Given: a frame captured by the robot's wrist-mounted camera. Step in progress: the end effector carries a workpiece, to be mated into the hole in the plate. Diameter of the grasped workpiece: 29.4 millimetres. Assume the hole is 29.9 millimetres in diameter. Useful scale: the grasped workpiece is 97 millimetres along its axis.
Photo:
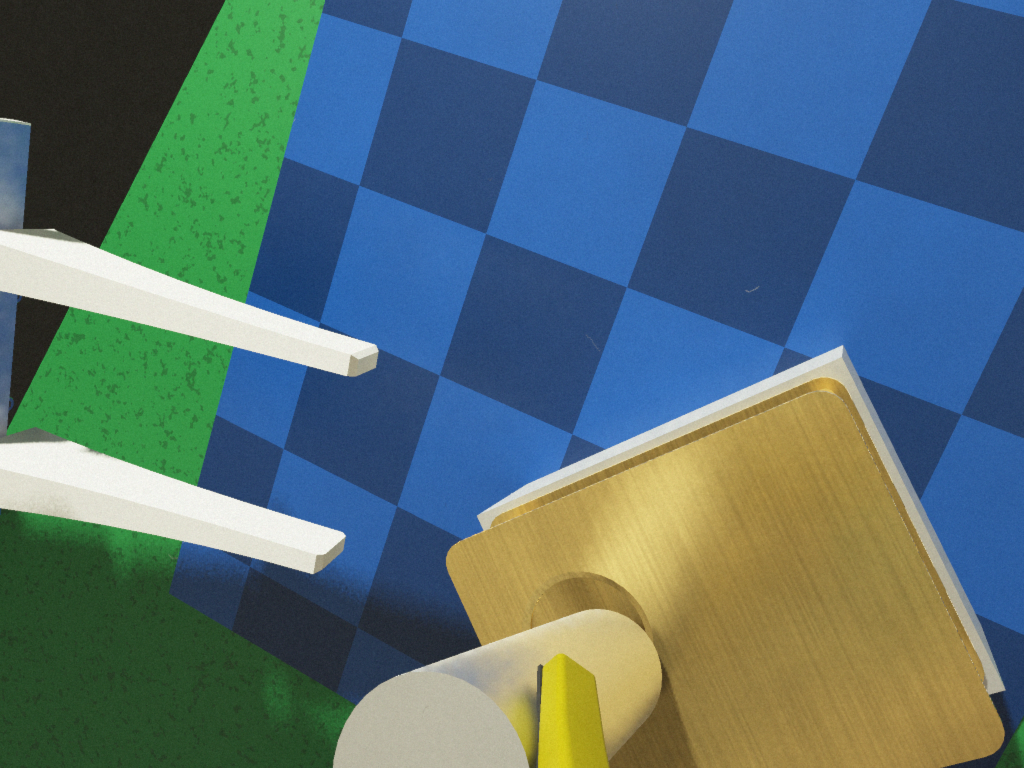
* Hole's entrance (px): [585, 638]
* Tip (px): [600, 672]
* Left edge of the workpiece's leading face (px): [541, 662]
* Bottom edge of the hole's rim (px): [585, 695]
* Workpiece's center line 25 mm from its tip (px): [572, 690]
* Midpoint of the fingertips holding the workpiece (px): [489, 735]
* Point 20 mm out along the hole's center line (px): [560, 672]
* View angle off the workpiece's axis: 16.4°
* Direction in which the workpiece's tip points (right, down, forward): [0.33, 0.15, 0.93]
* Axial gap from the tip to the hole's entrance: 5.7 mm
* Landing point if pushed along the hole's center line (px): [606, 662]
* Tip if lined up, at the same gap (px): [579, 647]

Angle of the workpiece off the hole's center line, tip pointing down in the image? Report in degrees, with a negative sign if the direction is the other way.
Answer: 15.2

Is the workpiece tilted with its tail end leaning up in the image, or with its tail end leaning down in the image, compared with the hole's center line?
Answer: Up

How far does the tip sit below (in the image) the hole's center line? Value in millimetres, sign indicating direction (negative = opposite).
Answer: 5.5

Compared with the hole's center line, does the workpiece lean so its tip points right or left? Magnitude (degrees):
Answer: 1.1° left

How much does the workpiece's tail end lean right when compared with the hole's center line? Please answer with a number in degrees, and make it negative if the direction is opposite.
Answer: 1.1

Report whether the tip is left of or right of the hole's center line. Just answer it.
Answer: Right

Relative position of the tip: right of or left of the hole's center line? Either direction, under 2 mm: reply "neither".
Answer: Right
